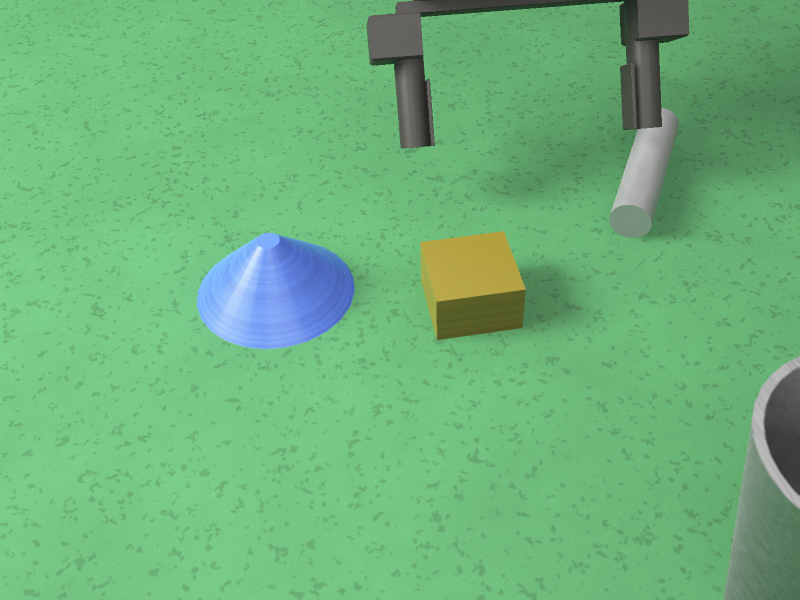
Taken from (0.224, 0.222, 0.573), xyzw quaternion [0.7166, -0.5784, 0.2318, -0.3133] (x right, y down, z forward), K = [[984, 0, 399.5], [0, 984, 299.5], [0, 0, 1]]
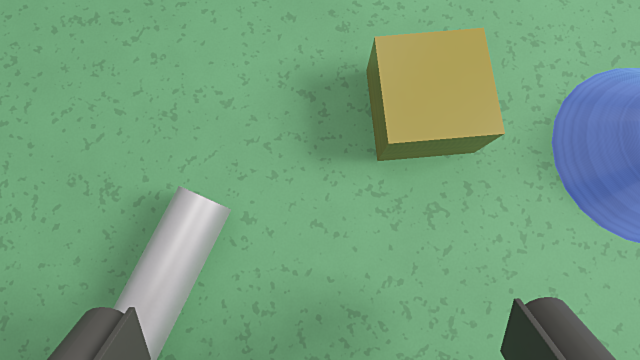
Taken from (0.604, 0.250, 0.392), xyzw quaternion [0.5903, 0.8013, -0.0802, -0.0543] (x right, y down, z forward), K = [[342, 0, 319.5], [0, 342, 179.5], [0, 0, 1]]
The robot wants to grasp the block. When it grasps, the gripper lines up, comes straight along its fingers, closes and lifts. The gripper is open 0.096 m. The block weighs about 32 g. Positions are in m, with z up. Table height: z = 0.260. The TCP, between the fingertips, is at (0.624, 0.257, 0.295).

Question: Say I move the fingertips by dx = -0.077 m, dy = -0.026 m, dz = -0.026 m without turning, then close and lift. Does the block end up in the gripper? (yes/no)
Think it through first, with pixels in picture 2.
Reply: Open fingertips: (195, 91) and (444, 84)
Their height above the table: 0.009 m
Way in: a finger hits the block at (491, 123).
Answer: no

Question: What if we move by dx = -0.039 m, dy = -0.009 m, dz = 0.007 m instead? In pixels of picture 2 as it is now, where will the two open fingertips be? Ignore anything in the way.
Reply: (155, 182) and (514, 173)
